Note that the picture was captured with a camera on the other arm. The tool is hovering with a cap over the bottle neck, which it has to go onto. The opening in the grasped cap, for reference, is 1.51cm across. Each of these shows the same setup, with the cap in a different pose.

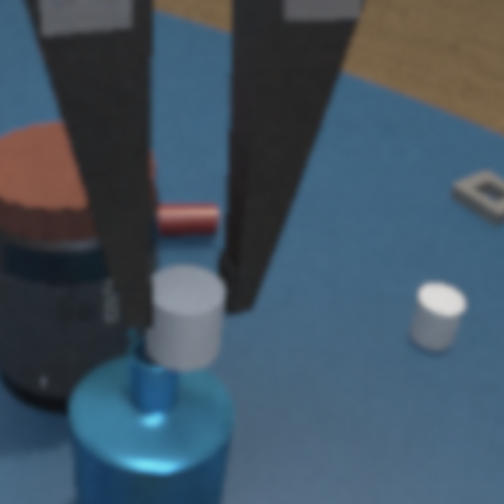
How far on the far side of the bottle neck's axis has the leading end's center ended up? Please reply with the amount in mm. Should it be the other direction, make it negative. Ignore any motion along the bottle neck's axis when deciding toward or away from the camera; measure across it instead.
+2

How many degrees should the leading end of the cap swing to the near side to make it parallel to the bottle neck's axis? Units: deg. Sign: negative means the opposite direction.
+1.0

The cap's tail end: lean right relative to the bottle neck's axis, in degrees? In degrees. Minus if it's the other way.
-0.1
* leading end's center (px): [182, 345]
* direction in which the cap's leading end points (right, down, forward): [0.04, 0.73, 0.69]

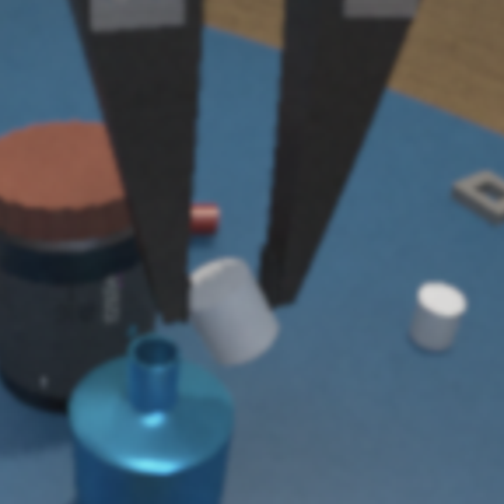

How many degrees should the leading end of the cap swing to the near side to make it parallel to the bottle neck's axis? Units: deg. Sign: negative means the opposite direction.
-3.2

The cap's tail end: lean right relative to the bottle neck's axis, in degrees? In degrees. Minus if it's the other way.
-29.4
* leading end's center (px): [243, 339]
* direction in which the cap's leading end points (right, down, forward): [0.51, 0.72, 0.48]

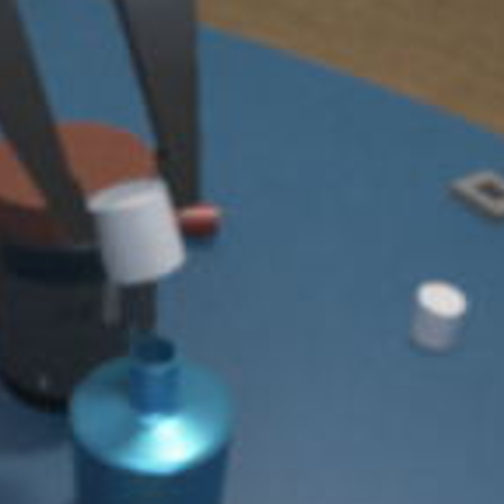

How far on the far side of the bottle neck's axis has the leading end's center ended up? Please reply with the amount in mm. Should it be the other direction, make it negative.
+4

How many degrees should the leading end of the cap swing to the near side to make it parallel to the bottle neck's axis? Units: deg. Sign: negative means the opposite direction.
-13.6

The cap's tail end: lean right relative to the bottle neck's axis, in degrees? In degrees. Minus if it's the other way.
-16.2
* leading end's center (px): [146, 265]
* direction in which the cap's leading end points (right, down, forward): [0.29, 0.85, 0.44]

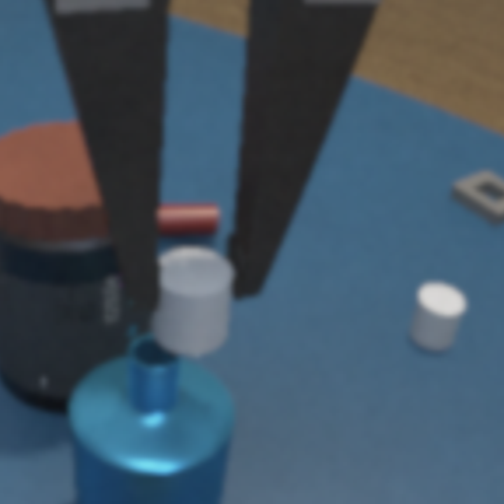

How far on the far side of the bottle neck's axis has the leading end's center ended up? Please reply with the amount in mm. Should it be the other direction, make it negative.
+2

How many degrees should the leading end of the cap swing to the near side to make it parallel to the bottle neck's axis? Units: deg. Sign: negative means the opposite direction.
+0.3

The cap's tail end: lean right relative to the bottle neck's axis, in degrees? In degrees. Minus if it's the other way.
-0.9
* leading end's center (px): [190, 330]
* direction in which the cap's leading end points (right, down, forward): [0.05, 0.74, 0.67]

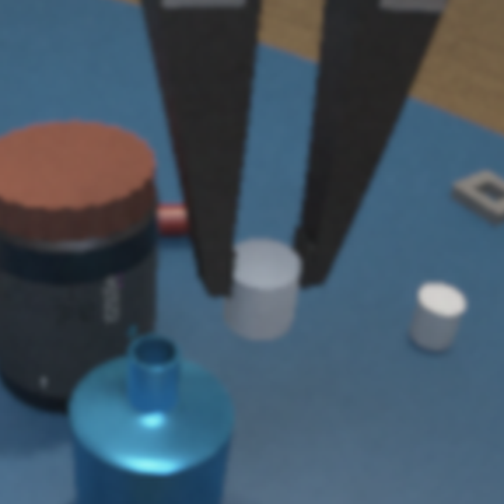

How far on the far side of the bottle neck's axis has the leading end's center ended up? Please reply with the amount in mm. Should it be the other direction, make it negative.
+17

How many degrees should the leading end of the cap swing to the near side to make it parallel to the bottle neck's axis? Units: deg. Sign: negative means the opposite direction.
+5.4

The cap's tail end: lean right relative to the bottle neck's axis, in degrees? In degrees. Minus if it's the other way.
-1.9
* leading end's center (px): [258, 315]
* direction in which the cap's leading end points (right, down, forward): [0.09, 0.68, 0.73]

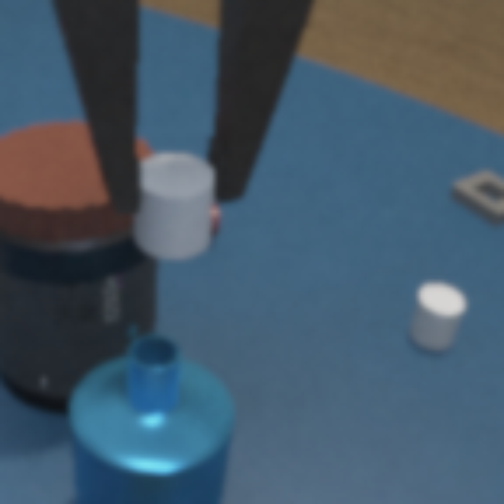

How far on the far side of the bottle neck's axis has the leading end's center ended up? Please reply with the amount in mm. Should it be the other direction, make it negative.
+16

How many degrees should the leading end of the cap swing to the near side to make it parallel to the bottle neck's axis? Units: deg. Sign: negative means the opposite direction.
+4.1

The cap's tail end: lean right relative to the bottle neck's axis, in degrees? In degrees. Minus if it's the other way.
-0.4
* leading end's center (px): [172, 236]
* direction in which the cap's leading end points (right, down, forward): [0.05, 0.69, 0.72]

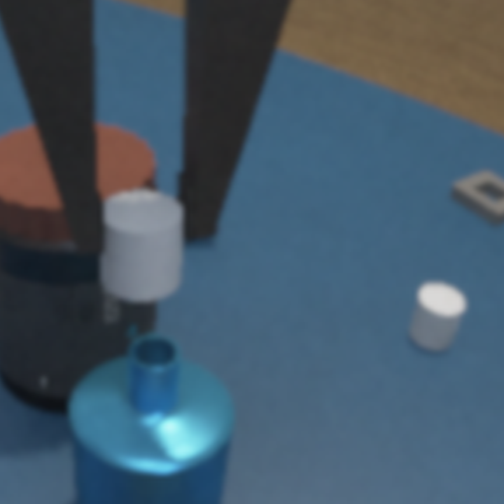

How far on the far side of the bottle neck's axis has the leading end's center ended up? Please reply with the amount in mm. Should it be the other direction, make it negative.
+1

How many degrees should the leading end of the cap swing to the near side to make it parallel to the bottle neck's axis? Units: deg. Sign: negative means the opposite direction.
-2.2

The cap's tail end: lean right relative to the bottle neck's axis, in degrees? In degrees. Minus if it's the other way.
-0.6
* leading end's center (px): [141, 278]
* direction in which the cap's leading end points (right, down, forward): [0.04, 0.76, 0.64]
